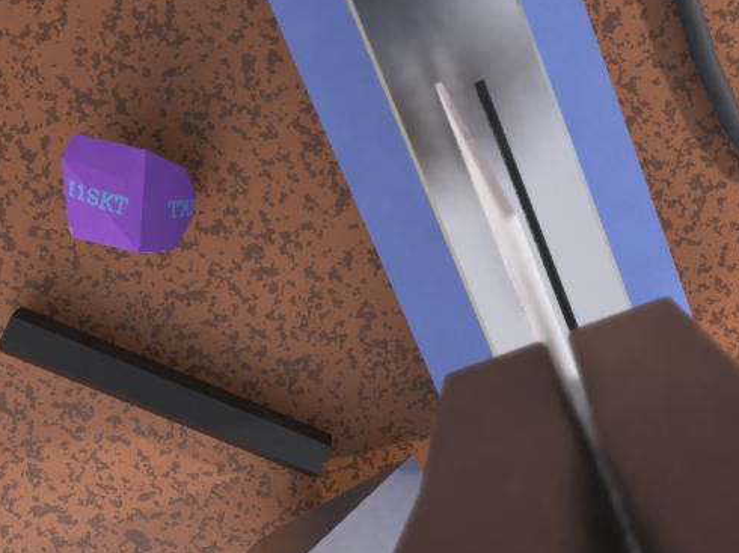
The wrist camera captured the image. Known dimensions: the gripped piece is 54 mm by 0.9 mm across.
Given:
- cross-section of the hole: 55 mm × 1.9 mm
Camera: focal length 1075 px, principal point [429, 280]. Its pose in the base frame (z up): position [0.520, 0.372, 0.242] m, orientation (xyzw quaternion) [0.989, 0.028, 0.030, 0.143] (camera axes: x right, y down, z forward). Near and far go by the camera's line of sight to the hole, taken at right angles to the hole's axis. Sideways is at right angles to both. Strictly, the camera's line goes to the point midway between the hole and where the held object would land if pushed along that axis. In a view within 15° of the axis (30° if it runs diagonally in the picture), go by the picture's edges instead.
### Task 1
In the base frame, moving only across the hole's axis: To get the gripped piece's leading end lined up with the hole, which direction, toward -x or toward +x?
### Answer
+x
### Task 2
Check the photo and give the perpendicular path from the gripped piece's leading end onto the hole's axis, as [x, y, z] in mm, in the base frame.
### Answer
[8.6, -2.0, 0.0]
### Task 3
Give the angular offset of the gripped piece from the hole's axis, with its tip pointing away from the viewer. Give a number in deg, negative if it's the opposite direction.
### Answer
0
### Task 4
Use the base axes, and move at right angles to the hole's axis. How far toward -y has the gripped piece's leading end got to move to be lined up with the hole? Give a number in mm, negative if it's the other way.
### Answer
+2.0
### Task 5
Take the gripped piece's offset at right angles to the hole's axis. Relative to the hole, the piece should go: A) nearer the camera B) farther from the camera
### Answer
B
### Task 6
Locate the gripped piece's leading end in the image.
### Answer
[501, 248]
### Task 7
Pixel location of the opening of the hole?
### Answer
[535, 228]
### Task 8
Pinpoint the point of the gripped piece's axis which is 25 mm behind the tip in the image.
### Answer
[523, 296]
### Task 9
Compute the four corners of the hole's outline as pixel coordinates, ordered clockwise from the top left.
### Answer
[474, 86], [484, 82], [591, 360], [581, 364]
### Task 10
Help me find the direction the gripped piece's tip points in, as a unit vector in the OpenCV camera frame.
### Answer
[-0.05, -0.28, 0.96]
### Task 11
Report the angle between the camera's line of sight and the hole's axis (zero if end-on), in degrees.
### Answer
16 degrees
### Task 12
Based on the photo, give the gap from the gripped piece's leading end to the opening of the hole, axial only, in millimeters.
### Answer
22.4 mm
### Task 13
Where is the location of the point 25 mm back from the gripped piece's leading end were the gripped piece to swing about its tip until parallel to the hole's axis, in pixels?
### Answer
[523, 296]
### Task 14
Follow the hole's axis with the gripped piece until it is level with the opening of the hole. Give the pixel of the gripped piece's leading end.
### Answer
[487, 215]
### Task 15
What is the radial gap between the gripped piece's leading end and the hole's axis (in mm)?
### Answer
8.9 mm
